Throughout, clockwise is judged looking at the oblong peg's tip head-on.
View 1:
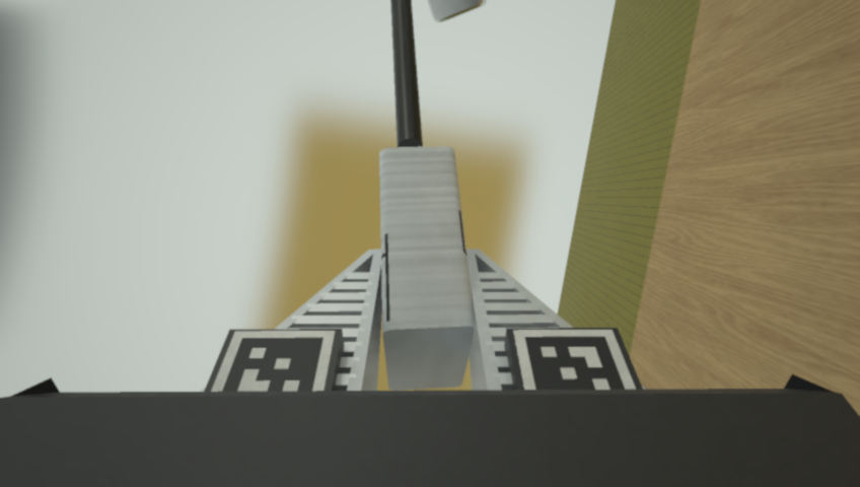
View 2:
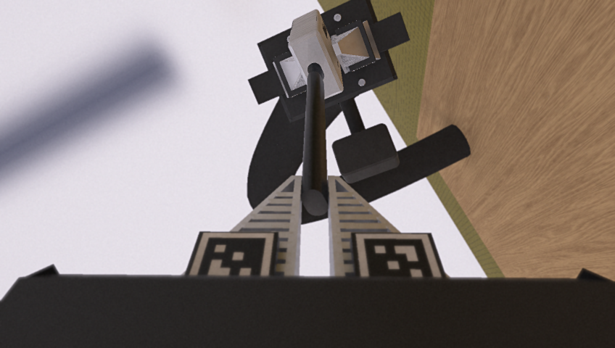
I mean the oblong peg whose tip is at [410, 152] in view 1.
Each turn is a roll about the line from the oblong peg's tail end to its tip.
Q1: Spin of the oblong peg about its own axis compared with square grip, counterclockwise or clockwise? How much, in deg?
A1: 24° clockwise

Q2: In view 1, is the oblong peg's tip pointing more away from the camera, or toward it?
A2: Toward
